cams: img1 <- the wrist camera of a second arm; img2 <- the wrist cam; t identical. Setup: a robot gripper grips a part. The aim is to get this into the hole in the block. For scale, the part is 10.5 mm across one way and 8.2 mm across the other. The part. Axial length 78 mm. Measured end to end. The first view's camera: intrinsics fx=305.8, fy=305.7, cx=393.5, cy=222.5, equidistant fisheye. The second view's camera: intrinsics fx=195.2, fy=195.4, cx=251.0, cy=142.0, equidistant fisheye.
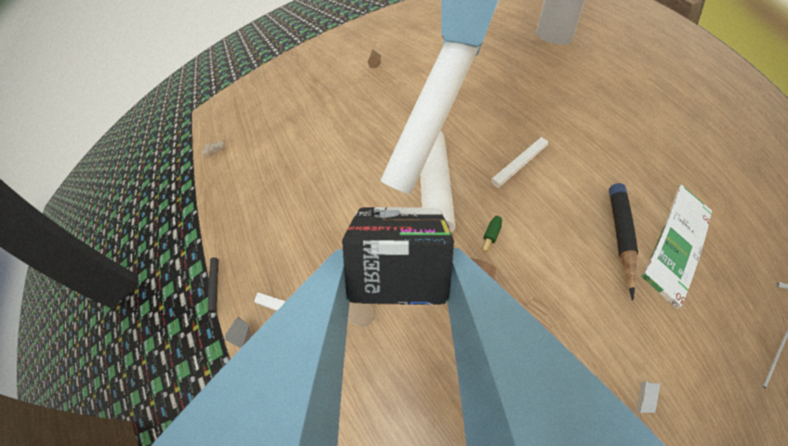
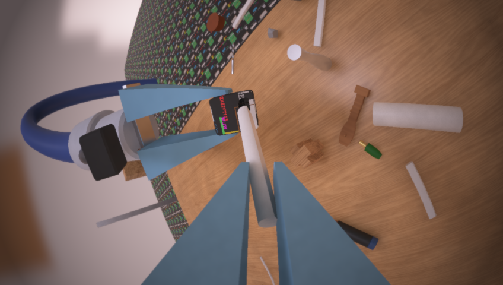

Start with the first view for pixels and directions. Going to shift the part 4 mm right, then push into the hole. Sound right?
Not yet. That move goes the wrong way. Tilt the part's rear end 24.4° left and 5.6° toward the camera, pivoting on its tip. Twist it 17.1° clockwise, as seen from its rear end. Move the part 4 mm left. Then slide it straight in.
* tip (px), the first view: x=395, y=187
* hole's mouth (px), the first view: x=383, y=212
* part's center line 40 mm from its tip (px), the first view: x=448, y=74
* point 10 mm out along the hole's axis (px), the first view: x=383, y=181
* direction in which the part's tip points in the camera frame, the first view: [-0.41, 0.89, 0.19]
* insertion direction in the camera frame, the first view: [0.00, 0.95, 0.31]
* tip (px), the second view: x=245, y=112
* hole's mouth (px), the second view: x=245, y=105
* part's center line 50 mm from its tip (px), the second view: x=258, y=170
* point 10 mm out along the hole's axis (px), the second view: x=244, y=107
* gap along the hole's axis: 8 mm
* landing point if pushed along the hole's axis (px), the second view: x=246, y=110
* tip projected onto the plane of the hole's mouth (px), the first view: x=395, y=212
